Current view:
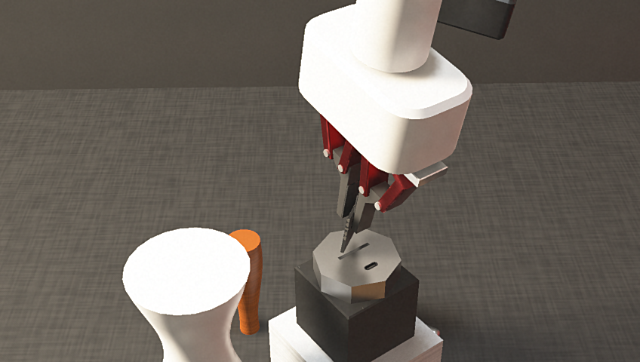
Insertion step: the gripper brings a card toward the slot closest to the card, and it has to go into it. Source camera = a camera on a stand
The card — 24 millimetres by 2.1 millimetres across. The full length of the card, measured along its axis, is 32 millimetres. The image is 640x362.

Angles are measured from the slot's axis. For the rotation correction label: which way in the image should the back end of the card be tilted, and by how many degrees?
Left, 7°
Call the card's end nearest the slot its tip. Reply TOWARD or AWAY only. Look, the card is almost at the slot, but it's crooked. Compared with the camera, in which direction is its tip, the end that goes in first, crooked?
AWAY
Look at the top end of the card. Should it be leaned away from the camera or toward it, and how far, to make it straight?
Away from the camera, 7 degrees
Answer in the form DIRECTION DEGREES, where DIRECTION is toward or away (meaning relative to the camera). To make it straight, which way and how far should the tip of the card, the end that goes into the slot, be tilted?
toward 7
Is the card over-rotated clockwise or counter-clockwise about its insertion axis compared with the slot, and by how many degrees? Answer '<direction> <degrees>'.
counter-clockwise 32
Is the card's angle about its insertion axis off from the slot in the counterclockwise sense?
Yes.
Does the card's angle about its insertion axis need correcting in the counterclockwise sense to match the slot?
No.
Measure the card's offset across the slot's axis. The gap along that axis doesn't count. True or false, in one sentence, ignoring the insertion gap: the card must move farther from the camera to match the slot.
False, it must not move farther from the camera.
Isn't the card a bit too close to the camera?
No
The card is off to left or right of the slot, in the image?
Left
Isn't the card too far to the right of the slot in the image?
No
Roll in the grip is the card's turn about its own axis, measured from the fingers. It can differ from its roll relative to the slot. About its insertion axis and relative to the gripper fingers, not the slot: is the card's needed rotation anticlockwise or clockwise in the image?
clockwise
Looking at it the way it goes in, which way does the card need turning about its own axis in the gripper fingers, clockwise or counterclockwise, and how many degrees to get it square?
32° clockwise
